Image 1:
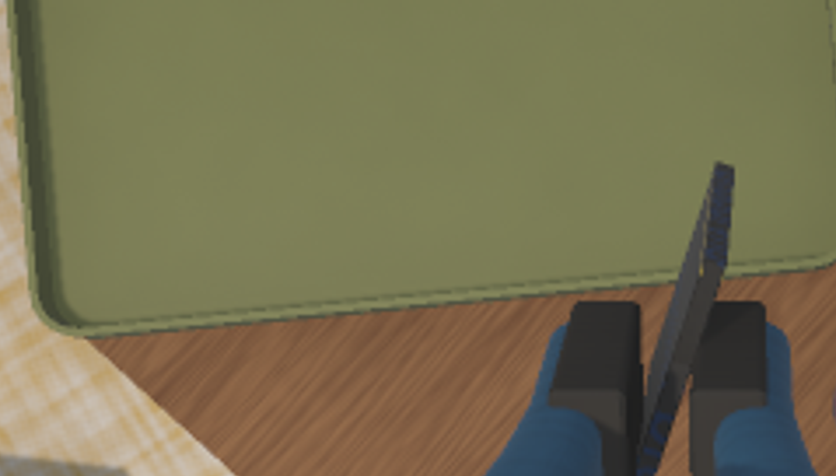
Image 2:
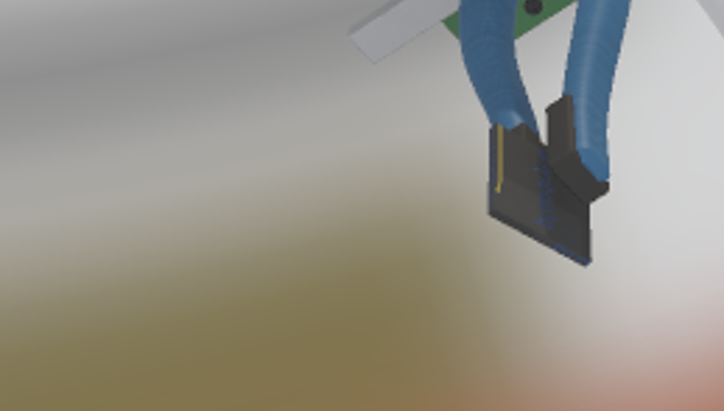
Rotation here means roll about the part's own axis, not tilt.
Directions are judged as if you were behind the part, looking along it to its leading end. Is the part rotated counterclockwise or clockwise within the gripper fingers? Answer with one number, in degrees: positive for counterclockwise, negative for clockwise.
-18

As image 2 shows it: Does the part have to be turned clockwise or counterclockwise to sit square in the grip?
clockwise

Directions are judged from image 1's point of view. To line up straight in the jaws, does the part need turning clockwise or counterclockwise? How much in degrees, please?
counterclockwise, 18 degrees

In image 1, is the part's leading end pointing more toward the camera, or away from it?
away

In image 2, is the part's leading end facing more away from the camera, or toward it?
toward
